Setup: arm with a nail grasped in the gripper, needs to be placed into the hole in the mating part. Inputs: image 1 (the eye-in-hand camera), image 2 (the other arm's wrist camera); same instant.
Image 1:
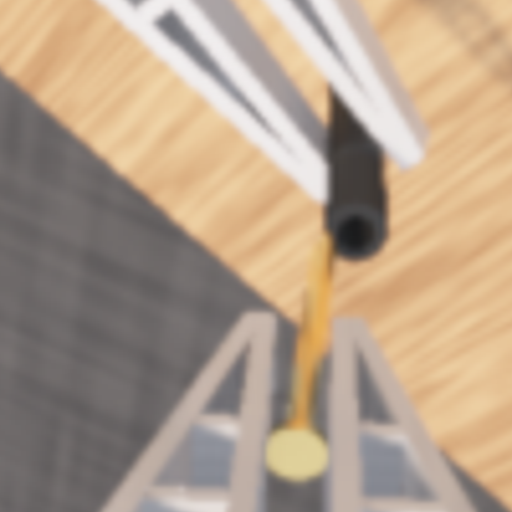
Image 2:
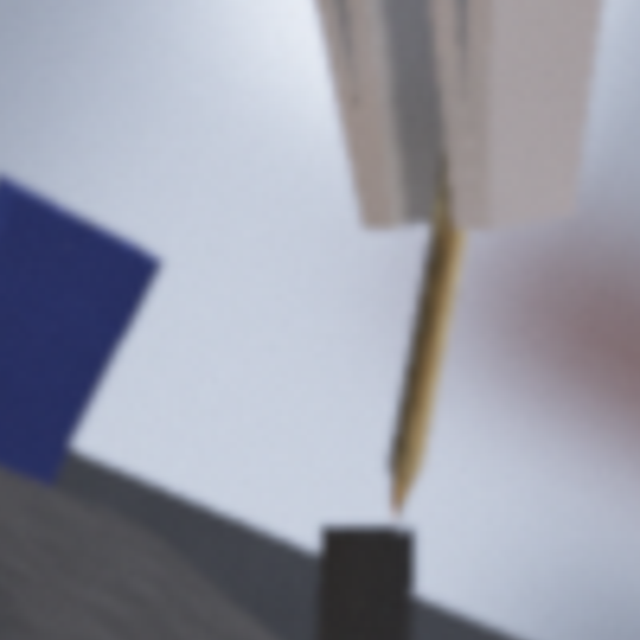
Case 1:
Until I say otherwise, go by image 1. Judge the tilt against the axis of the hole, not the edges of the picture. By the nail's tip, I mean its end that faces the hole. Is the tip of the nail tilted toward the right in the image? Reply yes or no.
yes
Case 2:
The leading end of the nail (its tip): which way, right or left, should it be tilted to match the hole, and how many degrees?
Left, 4°
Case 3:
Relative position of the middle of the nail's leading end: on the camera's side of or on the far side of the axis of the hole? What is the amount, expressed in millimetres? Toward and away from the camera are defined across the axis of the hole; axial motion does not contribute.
0.6 mm to the camera's side
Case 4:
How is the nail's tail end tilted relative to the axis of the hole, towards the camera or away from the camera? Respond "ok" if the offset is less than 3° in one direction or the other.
away
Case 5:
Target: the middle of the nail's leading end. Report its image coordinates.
(327, 230)
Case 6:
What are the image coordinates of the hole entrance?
(355, 233)
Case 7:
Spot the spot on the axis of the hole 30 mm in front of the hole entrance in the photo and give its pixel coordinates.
(354, 406)
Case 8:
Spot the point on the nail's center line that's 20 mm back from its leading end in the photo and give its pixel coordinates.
(308, 366)
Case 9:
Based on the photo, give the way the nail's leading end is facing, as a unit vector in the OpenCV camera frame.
[0.13, -0.64, 0.76]
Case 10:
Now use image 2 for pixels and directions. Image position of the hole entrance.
(369, 528)
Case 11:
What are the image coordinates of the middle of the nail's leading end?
(395, 519)
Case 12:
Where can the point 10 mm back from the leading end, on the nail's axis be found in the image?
(425, 357)
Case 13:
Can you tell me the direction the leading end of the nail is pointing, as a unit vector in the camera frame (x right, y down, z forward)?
[-0.17, 0.97, 0.19]
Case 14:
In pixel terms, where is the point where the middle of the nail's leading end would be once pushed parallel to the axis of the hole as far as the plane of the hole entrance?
(395, 533)
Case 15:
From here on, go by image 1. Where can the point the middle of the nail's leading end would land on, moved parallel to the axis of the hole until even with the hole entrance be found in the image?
(327, 226)
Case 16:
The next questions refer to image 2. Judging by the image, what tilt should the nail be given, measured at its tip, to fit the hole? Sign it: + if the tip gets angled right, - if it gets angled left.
8°
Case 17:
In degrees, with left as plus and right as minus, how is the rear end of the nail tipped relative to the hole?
-8°
